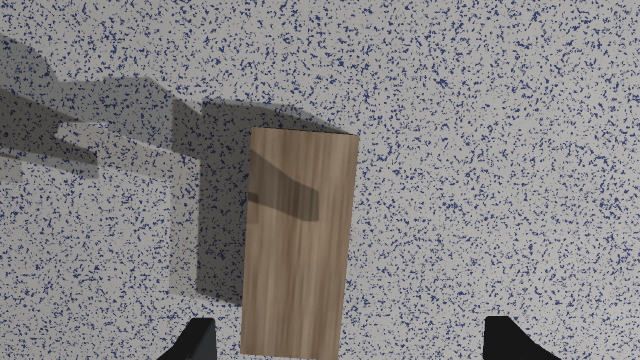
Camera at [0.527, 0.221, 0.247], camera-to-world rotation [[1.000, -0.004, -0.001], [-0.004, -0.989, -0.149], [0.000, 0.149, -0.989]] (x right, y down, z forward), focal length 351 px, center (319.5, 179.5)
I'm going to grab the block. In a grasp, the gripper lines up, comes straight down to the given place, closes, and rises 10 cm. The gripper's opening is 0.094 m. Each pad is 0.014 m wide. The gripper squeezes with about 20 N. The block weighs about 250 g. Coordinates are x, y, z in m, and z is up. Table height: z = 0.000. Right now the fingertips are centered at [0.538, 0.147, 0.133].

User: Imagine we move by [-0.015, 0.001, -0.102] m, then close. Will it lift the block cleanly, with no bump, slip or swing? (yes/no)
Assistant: yes

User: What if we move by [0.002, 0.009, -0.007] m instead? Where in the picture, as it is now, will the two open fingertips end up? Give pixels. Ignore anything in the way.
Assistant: [227, 305] and [481, 304]

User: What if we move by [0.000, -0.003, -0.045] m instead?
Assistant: [244, 289] and [439, 288]

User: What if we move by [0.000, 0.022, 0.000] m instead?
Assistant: [213, 279] and [487, 277]

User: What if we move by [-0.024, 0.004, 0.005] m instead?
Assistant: [142, 335] and [420, 334]

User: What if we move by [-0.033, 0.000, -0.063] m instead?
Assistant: [189, 268] and [367, 267]

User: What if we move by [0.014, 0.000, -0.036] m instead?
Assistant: [271, 291] and [477, 290]
